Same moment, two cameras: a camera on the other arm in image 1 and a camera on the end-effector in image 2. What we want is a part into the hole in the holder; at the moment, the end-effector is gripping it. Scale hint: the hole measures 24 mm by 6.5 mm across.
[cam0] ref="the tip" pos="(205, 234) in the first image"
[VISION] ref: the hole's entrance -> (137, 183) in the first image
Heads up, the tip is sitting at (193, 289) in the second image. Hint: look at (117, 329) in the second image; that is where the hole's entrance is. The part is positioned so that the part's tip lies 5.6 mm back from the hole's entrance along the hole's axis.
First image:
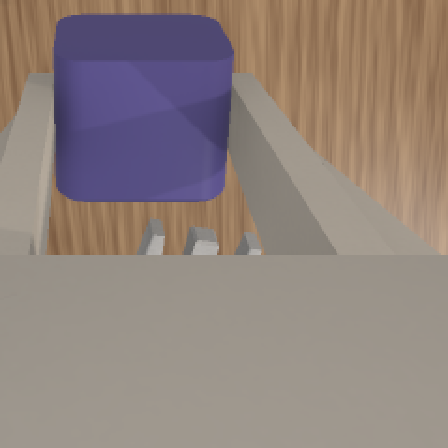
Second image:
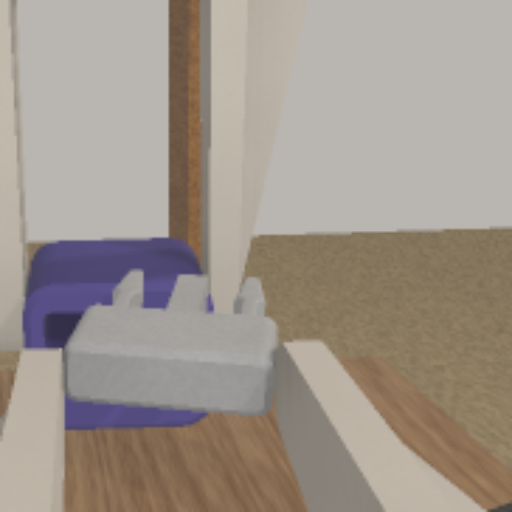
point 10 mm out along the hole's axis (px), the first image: (136, 228)
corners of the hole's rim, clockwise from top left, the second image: (43, 313), (190, 308), (190, 346), (44, 350)
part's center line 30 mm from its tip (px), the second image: (171, 360)
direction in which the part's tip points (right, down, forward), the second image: [0.19, -0.32, 0.93]
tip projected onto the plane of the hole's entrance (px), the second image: (190, 279)
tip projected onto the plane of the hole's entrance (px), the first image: (207, 207)
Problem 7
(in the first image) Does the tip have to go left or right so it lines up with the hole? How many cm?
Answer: left, 1.3 cm
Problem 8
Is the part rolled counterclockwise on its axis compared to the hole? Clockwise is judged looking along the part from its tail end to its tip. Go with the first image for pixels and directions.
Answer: no
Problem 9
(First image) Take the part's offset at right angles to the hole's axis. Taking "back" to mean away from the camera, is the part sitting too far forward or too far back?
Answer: too far forward
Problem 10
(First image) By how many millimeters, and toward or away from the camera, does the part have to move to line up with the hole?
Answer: 7 mm away from the camera.
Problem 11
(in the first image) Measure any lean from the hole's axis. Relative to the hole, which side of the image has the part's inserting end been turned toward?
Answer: Right
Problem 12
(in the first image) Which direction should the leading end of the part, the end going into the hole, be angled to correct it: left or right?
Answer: left
